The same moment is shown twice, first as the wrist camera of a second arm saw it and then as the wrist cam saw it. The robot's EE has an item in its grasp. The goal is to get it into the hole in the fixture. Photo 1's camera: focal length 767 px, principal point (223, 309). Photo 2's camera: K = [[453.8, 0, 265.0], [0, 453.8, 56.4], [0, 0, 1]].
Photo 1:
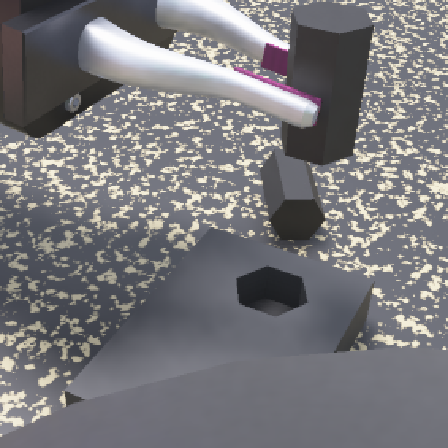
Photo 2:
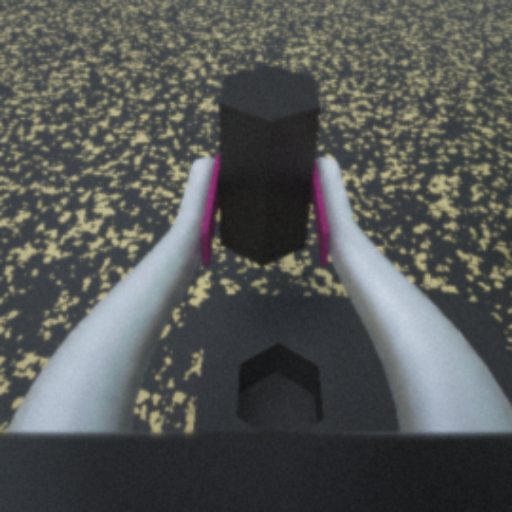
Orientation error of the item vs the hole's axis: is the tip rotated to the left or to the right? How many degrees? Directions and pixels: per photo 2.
0°
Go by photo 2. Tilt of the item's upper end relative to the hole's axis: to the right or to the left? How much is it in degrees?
0°
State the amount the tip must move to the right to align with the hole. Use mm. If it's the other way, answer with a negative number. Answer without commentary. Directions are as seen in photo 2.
5.9
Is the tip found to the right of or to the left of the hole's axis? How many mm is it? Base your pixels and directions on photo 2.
left, 5.9 mm
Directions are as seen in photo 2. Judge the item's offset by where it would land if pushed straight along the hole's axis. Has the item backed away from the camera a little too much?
Yes
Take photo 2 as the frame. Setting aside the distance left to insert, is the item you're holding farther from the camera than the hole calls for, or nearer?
Farther
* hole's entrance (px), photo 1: (271, 290)
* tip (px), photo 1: (316, 145)
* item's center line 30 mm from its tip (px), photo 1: (331, 21)
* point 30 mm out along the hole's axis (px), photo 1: (280, 199)
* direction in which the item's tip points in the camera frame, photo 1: [-0.03, 0.75, 0.66]
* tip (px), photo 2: (262, 226)
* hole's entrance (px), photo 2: (279, 390)
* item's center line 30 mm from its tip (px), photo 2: (269, 96)
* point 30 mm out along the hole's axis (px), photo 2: (287, 302)
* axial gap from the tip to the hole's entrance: 44.2 mm
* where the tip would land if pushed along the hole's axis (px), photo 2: (256, 362)
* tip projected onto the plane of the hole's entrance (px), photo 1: (298, 285)
